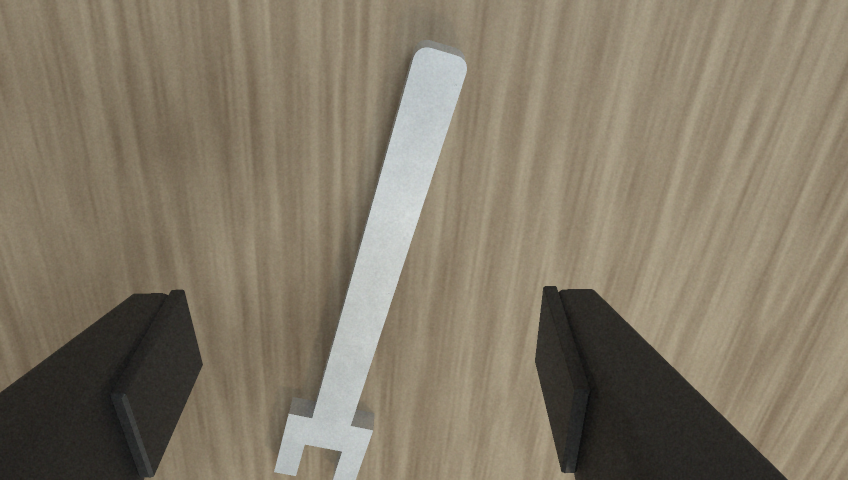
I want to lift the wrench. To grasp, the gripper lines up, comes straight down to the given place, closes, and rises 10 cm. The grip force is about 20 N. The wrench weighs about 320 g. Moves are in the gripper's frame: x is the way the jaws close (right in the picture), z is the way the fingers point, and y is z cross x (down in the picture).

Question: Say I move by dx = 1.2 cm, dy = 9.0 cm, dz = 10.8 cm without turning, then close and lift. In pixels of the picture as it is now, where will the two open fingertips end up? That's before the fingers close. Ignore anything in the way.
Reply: (352, 333) and (504, 331)

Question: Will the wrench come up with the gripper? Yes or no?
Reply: No
